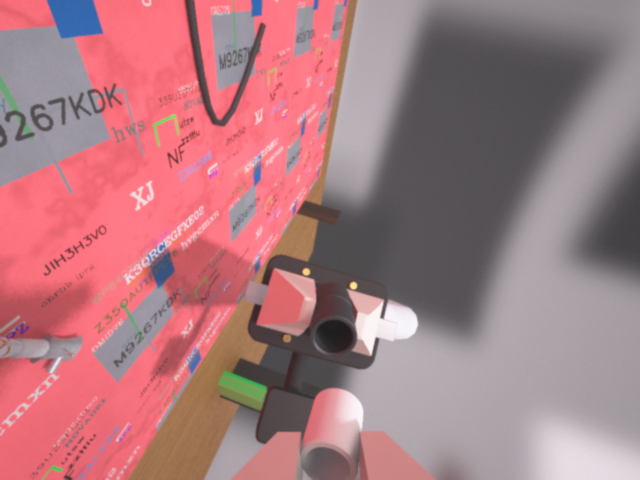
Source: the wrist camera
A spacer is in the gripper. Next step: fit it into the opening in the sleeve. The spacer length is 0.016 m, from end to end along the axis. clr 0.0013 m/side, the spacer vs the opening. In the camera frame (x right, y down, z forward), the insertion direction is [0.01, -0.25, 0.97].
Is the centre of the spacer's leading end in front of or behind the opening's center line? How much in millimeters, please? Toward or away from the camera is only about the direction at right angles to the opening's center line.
In front, 5.7 mm
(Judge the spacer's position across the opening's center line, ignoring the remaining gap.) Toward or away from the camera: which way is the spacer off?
Toward the camera
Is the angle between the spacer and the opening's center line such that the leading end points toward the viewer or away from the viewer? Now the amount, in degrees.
0 degrees
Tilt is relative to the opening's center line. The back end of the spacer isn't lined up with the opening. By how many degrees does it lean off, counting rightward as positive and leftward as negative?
-12°
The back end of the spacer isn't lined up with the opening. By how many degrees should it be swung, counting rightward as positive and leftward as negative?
+12°
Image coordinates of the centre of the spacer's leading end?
(338, 409)
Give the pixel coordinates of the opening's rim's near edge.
(332, 320)
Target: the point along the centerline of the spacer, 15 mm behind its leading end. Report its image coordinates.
(328, 459)
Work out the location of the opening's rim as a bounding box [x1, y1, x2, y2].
[314, 320, 352, 354]
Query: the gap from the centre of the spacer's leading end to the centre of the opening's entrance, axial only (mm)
44.8 mm
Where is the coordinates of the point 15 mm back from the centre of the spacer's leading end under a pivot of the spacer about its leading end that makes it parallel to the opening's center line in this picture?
(341, 460)
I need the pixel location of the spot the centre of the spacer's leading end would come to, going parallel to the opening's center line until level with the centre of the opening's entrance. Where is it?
(333, 326)
